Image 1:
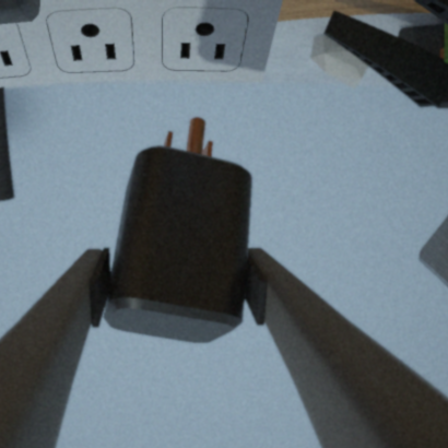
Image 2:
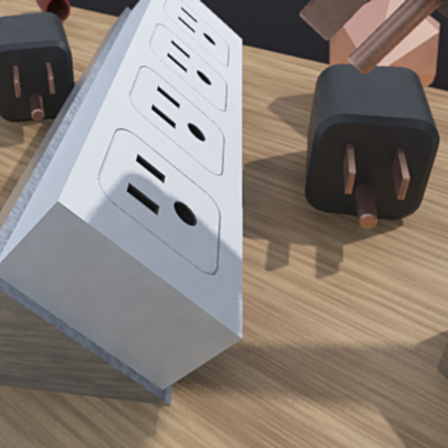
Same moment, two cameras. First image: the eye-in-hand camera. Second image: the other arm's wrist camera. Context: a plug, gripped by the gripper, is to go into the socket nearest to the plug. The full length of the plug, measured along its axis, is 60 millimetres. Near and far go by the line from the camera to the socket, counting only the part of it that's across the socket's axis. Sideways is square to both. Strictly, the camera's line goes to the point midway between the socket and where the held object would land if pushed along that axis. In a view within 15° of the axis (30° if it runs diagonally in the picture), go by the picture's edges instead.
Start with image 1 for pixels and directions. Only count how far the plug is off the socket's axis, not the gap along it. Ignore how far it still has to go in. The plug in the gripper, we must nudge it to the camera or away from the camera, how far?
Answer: Away from the camera, 2.9 mm.

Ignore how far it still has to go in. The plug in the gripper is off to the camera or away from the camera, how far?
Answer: To the camera, 2.9 mm.

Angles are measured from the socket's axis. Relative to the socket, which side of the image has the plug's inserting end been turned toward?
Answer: Right

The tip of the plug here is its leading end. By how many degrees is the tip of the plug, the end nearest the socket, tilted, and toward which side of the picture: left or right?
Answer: 8° to the right

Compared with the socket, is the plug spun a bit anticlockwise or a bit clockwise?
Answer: clockwise

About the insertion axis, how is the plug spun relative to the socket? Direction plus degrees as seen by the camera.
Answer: CW 12°
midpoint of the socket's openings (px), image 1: (203, 41)
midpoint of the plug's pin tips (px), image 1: (192, 131)
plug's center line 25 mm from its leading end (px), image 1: (183, 203)
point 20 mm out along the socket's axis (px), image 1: (206, 80)
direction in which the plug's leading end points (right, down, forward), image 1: [0.12, -0.93, 0.35]
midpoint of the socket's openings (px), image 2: (165, 197)
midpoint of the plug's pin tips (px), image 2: (332, 46)
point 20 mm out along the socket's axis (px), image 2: (231, 136)
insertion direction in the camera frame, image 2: [-0.60, 0.58, 0.55]
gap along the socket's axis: 43.4 mm
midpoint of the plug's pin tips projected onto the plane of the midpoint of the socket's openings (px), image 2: (175, 189)
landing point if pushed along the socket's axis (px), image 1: (187, 36)

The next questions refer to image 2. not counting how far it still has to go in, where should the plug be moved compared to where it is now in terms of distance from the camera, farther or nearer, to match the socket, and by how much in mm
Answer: nearer, 6.2 mm

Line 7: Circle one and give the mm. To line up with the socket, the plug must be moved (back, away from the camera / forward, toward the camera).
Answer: Forward, toward the camera, 6.2 mm
